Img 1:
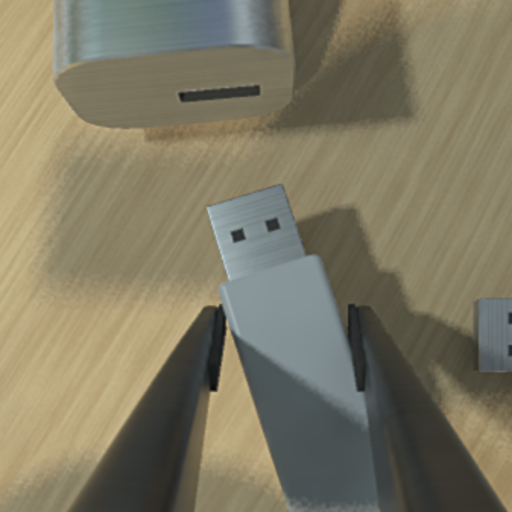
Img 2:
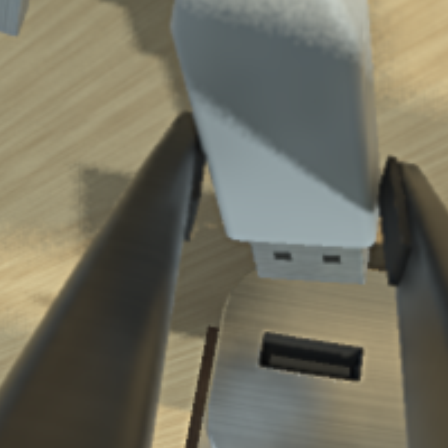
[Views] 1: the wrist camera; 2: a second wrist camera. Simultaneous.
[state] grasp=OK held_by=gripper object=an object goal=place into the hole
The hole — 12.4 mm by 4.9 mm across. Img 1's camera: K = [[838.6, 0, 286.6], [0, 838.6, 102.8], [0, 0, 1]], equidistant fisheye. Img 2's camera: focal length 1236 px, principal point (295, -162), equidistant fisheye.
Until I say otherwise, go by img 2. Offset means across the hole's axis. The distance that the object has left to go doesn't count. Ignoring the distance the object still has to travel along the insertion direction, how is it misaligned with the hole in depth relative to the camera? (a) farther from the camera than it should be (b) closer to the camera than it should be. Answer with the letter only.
a
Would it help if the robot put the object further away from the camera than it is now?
No
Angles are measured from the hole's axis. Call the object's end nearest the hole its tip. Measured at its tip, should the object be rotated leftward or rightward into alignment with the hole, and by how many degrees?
Leftward, 12°
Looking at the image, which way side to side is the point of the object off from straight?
Right
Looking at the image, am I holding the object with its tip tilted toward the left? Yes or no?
No
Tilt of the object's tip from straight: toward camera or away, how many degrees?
Away, 4°
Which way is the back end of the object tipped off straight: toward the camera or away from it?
The back end is tipped toward the camera.
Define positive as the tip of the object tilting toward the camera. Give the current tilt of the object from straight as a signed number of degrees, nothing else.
-4
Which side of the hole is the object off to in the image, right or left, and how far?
Left, 2.9 mm
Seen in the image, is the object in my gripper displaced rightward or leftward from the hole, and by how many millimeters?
Leftward, 2.9 mm
